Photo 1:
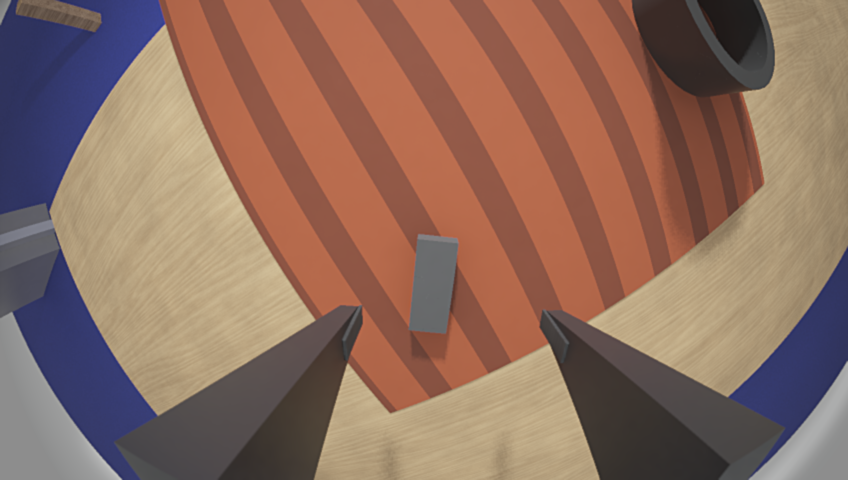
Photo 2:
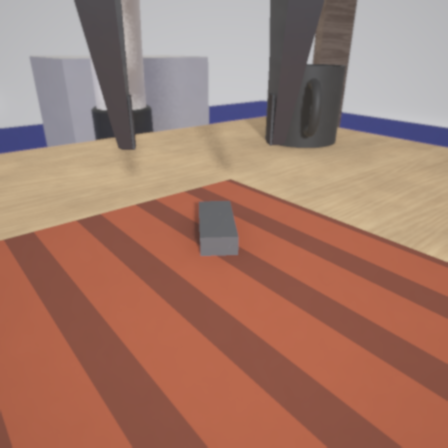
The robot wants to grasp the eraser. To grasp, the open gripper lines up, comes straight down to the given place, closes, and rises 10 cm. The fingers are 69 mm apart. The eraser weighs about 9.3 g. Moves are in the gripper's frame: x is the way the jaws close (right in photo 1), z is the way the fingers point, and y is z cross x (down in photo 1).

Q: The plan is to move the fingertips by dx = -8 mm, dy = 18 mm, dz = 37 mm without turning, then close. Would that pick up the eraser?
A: No.
